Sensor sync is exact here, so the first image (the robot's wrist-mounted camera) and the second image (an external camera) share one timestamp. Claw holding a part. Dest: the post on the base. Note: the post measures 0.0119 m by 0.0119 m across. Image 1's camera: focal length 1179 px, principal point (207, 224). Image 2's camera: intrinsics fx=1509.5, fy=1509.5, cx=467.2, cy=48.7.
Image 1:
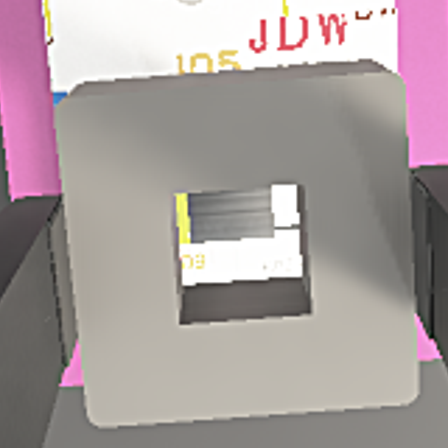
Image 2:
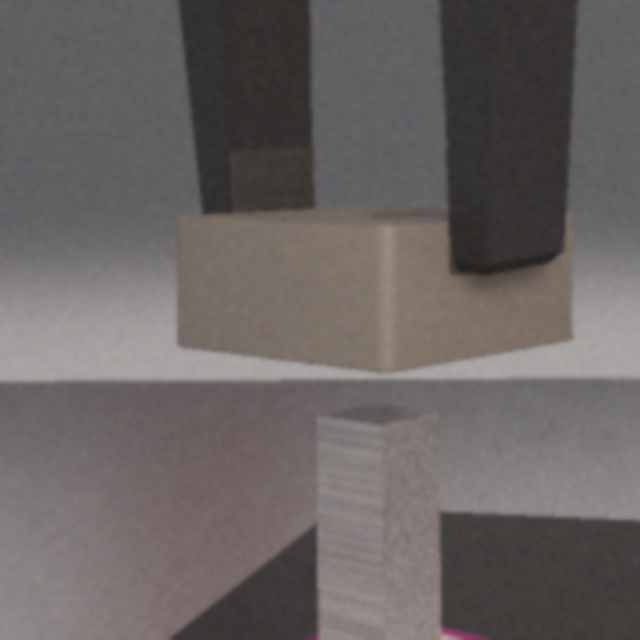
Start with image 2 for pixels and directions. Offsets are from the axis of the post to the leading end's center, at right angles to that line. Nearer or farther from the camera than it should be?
nearer
